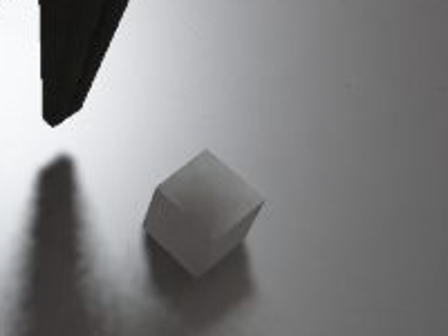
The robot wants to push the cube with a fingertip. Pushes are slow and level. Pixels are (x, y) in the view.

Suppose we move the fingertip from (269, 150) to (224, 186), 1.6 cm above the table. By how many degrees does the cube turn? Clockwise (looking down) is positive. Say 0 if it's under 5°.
0

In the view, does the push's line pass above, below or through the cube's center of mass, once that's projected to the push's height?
Through it

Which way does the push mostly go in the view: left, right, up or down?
left
